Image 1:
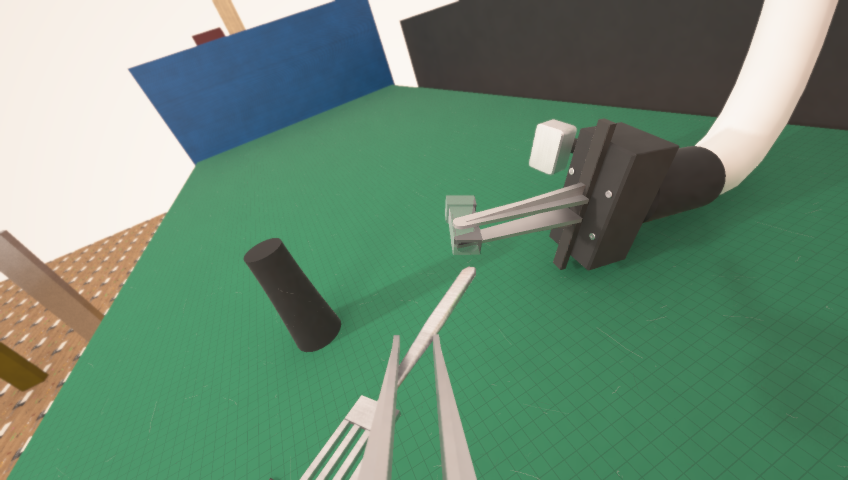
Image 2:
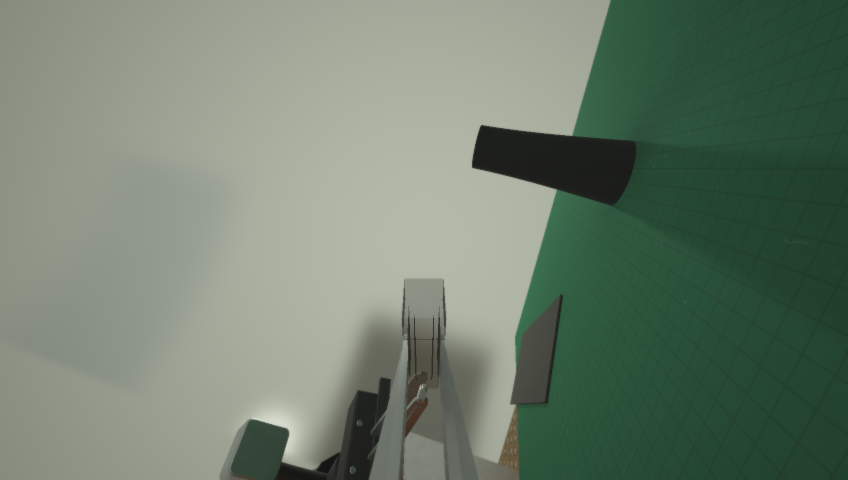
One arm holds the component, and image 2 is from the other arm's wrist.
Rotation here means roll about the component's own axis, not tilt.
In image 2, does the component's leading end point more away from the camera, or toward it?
Toward
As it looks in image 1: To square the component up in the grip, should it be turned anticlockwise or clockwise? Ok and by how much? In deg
17 deg clockwise
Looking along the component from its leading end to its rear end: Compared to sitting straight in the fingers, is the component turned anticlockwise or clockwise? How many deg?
17 deg clockwise
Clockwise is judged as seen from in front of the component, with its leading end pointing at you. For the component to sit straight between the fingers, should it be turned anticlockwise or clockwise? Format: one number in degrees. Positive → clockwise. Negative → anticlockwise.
-17
